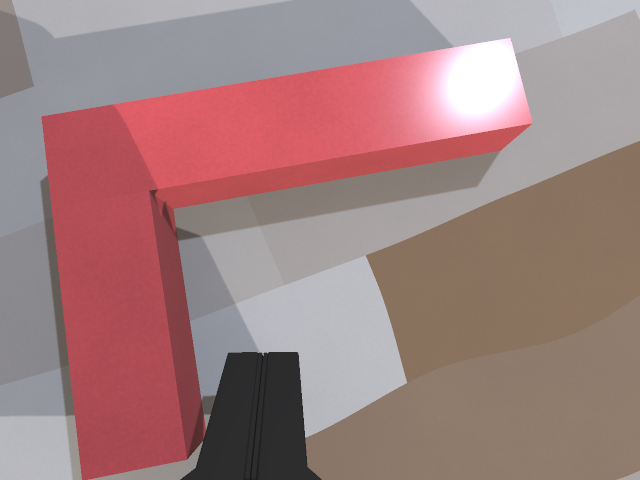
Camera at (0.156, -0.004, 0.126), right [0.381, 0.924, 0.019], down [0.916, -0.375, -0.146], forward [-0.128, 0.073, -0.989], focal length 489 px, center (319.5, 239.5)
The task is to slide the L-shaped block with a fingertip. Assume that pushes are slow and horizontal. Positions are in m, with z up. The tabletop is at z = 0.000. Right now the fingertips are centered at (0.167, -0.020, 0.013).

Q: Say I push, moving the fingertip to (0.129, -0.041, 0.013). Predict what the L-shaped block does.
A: It slides, and turns clockwise by about 25° (seen from above).

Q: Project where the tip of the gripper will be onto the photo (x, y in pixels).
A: (120, 263)
